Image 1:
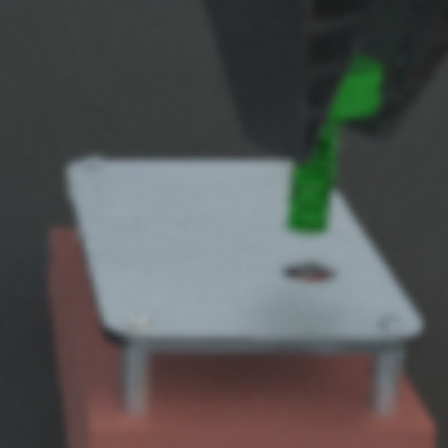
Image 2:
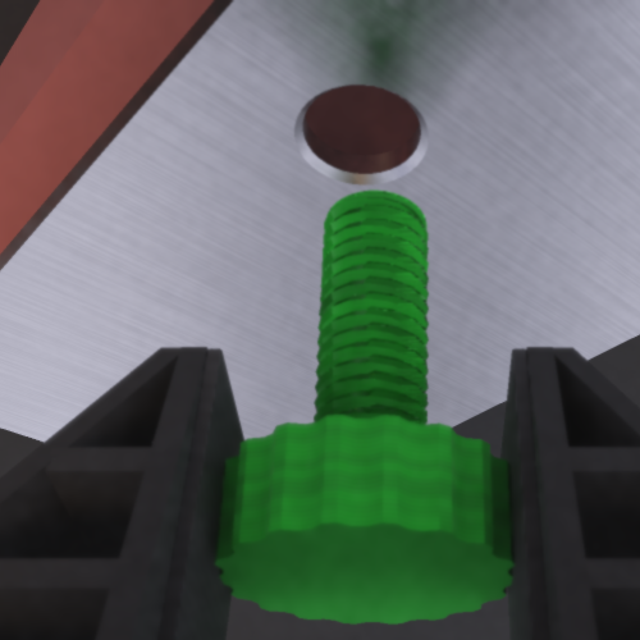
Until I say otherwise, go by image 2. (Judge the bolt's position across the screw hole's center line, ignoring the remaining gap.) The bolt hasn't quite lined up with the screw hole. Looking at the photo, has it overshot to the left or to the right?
It has overshot to the right.

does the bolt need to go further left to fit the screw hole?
yes

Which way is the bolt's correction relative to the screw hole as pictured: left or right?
Left
